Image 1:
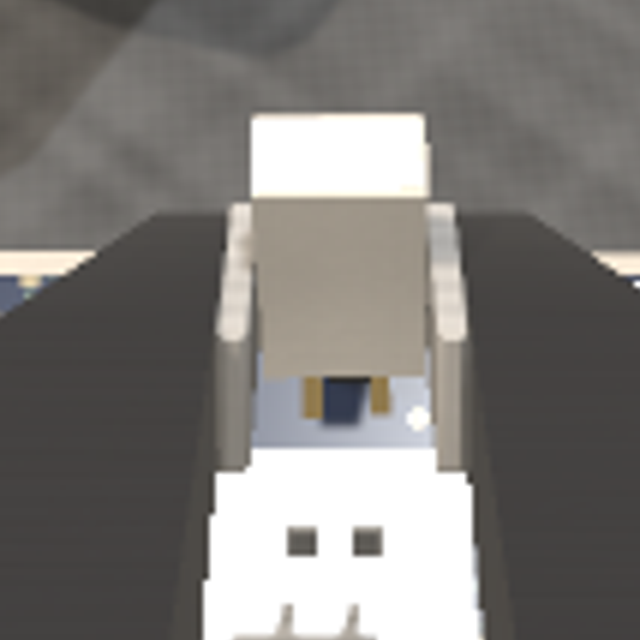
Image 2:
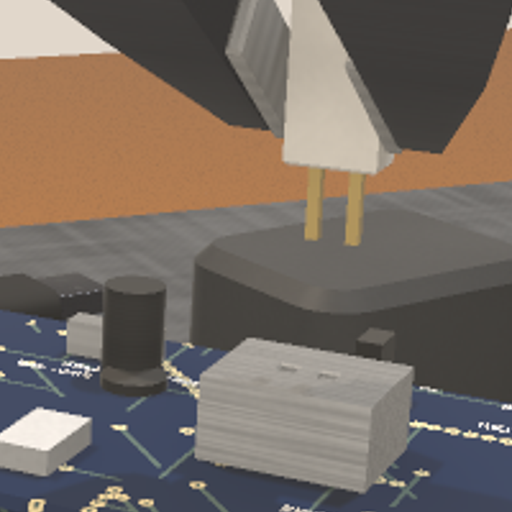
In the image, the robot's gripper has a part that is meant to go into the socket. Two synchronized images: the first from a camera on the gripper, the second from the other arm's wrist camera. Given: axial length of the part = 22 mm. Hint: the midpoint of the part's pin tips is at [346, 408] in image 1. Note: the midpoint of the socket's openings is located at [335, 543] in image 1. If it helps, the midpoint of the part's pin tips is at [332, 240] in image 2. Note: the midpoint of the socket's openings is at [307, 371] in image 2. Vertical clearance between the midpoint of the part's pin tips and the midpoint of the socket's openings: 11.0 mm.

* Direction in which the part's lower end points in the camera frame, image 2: [-0.02, 0.95, 0.31]
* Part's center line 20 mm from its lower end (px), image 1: [339, 184]
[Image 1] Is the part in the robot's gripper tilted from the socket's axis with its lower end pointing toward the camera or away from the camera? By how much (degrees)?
Toward, 1°
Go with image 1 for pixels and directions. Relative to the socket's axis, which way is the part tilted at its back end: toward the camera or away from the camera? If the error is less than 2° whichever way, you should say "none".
none
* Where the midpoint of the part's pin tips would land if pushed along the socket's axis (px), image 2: [322, 365]
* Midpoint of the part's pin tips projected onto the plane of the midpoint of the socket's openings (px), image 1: [346, 508]
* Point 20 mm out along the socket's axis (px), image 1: [334, 352]
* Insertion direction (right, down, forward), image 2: [-0.03, 0.94, 0.34]
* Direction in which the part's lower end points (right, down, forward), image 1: [0.02, 0.68, 0.73]
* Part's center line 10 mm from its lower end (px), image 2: [340, 122]
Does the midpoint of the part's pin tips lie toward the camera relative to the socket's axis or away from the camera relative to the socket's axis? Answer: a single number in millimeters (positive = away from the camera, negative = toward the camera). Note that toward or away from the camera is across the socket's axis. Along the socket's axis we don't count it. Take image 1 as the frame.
2.1
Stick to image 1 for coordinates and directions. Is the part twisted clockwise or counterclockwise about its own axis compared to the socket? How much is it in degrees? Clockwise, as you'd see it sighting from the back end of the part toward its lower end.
0°
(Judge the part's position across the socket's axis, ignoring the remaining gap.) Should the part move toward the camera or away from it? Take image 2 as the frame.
toward
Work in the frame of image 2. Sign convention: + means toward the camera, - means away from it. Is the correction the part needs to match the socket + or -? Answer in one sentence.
The correction is +.
